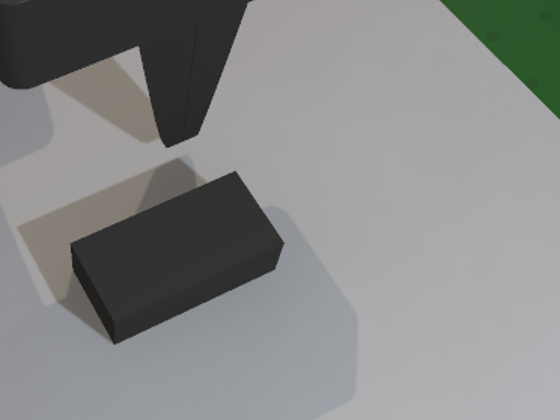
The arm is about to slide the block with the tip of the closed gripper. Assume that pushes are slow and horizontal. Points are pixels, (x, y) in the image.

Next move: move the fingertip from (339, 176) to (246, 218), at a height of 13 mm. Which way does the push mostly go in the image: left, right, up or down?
left

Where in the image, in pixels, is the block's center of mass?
(175, 256)

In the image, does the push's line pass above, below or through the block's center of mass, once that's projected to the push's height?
Through it

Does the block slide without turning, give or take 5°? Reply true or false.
true
